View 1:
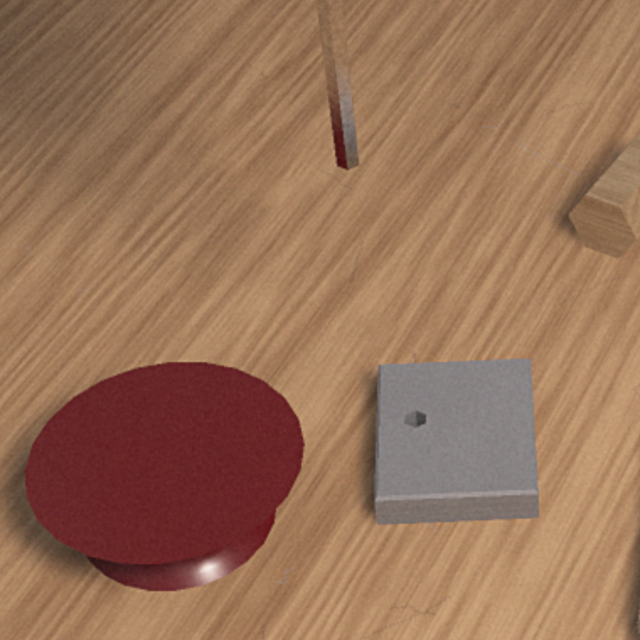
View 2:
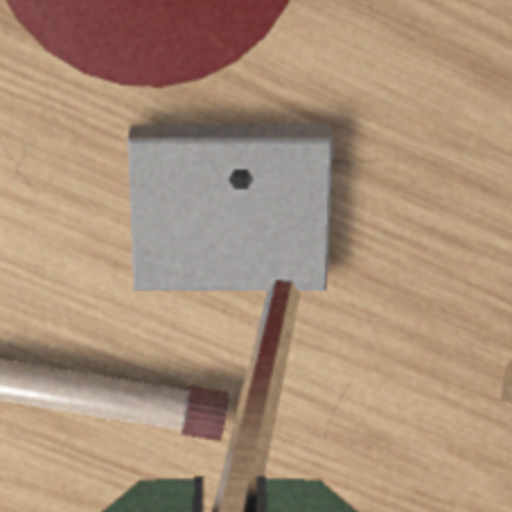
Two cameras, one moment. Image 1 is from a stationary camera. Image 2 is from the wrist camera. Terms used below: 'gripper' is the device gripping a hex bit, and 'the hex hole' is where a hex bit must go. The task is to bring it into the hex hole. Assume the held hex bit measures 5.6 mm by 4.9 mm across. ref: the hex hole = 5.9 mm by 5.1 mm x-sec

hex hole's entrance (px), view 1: (415, 419)
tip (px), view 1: (348, 162)
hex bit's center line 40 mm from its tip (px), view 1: (331, 24)
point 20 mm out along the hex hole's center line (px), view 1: (410, 359)
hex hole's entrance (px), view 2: (241, 179)
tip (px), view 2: (284, 292)
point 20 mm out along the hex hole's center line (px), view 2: (241, 215)
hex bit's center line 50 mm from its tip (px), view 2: (243, 470)
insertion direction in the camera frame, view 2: [0.00, -0.44, 0.90]
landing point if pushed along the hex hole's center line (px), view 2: (270, 136)
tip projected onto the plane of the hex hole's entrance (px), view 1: (373, 401)
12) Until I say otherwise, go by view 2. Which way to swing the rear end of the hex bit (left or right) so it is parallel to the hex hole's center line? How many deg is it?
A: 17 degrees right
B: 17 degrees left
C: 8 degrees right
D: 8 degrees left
C
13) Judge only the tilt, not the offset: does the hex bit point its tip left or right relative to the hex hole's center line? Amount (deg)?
right, 8 degrees
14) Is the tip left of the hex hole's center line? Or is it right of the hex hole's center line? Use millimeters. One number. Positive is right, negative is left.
7.1
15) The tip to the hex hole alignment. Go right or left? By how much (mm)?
left, 7.1 mm
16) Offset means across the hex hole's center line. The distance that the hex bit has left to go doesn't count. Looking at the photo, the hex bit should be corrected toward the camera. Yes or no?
No
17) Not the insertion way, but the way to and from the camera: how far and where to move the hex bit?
9.9 mm farther from the camera
